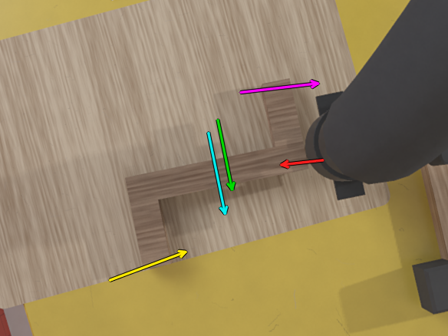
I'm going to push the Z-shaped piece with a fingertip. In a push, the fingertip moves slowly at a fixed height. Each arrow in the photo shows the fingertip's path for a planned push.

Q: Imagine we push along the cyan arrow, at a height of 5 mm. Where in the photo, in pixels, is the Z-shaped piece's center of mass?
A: (216, 173)

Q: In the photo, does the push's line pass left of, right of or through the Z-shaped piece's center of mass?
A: Through it

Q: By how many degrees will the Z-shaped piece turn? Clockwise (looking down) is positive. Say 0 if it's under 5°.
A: 0
